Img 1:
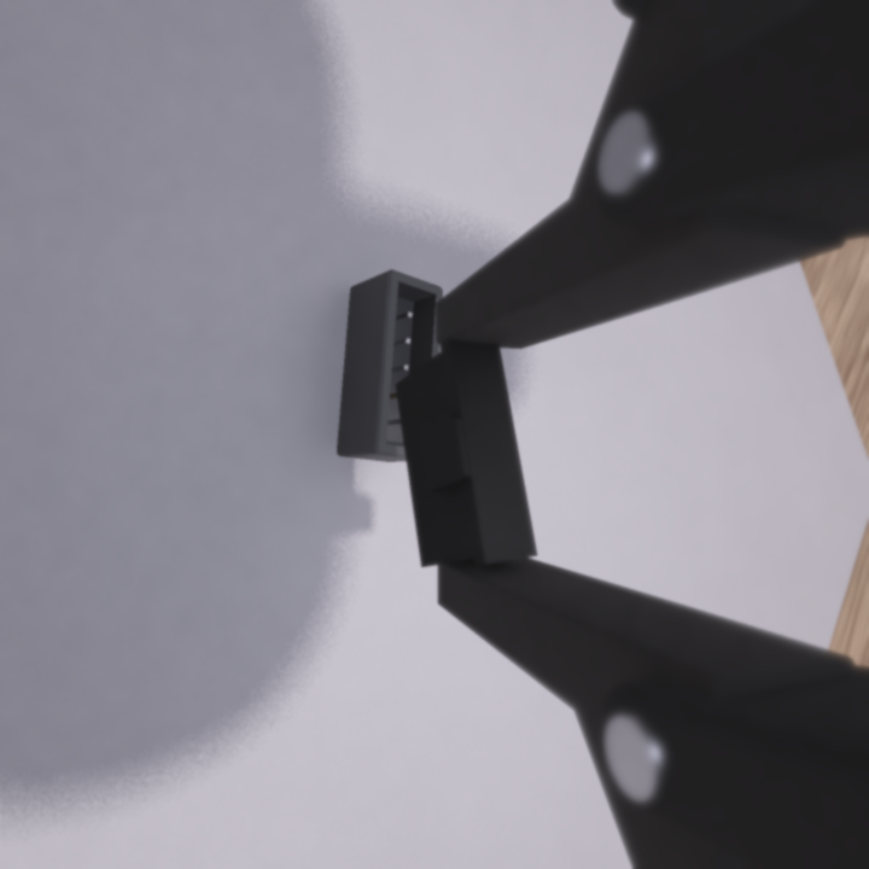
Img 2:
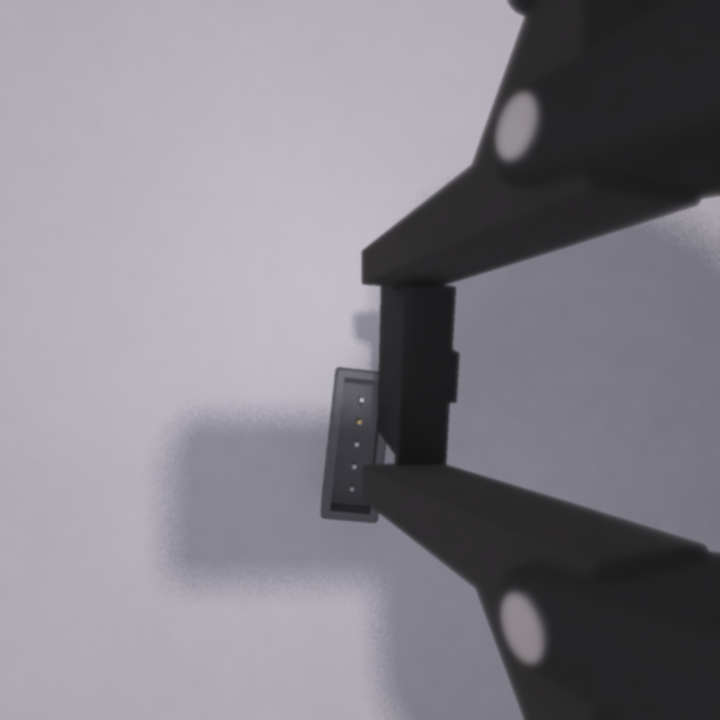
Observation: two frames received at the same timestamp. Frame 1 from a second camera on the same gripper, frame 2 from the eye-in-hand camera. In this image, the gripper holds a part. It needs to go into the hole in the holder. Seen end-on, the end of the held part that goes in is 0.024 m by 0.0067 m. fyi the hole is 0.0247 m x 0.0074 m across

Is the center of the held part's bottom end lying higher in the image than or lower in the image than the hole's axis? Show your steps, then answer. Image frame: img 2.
Leading end at x=398, y=358, hole at x=357, y=445
Gap along the axis ≈ 11.1 mm
Pushed straight in, it lands at x=390, y=358
Its miss has a component of 87.0 px up in the image
Scale that way ≈ 5.41 px/mm
Offset = 87.0 / 5.41 = 16.1 mm
Final answer: Higher

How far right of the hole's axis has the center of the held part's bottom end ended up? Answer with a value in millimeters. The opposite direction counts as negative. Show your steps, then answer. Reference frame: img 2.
Leading end at x=398, y=358, hole at x=357, y=445
Gap along the axis ≈ 11.1 mm
Pushed straight in, it lands at x=390, y=358
Its miss has a component of 32.8 px right
Scale that way ≈ 5.39 px/mm
Offset = 32.8 / 5.39 = 6.1 mm
Final answer: 6.1

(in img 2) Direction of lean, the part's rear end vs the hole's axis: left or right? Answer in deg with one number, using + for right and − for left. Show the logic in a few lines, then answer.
Leading end at x=398, y=358
10 mm back along its center line: x=416, y=372
If it were straight, that would be at x=407, y=358
The difference has a component of 9.4 px right
At about 6.81 px/mm, that's 9.4 / 6.81 = 1.4 mm
Its rear end leans asin(1.4 / 10) = 8° that way, so its leading end points left
Final answer: 8

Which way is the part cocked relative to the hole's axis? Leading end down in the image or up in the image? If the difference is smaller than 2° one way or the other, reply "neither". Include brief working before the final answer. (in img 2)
Leading end at x=398, y=358
10 mm back along its center line: x=416, y=372
If it were straight, that would be at x=407, y=358
The difference has a component of 14.2 px down in the image
At about 6.87 px/mm, that's 14.2 / 6.87 = 2.1 mm
Its rear end leans asin(2.1 / 10) = 12° that way, so its leading end points up in the image
Final answer: Up

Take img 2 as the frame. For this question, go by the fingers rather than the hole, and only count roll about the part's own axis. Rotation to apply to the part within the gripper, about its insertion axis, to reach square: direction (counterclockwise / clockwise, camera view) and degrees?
clockwise, 2°

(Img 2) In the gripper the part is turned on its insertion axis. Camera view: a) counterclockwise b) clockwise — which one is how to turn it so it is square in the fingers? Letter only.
b

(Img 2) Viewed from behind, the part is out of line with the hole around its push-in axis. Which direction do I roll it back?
Clockwise
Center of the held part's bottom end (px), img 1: x=428, y=472
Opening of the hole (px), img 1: x=412, y=366
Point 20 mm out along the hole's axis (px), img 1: x=507, y=345
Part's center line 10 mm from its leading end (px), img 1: x=471, y=454
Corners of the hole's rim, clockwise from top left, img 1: x=398, y=281, x=436, y=294, x=425, y=449, x=386, y=443
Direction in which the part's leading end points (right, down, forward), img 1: [-0.51, 0.26, 0.82]
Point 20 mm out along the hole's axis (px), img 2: x=365, y=468
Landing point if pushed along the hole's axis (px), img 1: x=380, y=472

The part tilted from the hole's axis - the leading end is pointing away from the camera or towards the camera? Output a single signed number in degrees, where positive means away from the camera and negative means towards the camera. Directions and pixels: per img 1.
6

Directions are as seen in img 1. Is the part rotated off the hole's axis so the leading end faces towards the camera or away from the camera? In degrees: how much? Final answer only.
6° away
